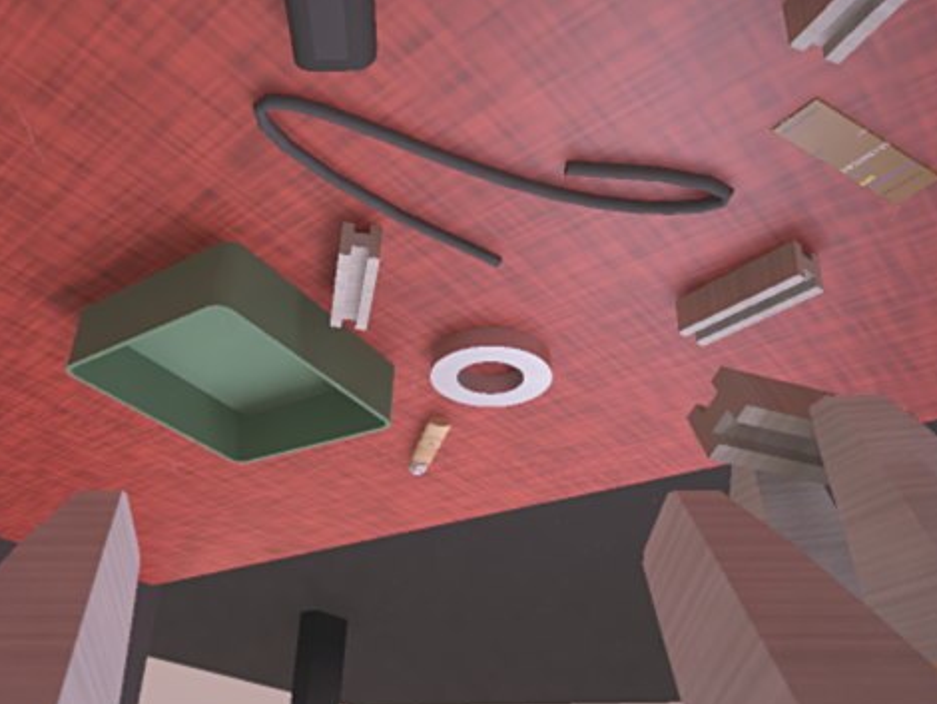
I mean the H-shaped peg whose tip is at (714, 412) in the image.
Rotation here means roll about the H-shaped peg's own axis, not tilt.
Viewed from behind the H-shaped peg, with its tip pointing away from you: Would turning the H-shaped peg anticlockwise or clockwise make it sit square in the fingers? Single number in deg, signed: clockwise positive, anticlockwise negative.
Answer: -26
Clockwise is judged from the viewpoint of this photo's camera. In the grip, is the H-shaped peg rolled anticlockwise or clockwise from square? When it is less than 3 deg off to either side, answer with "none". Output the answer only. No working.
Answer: anticlockwise
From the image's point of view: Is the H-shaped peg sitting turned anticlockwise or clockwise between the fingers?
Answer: anticlockwise
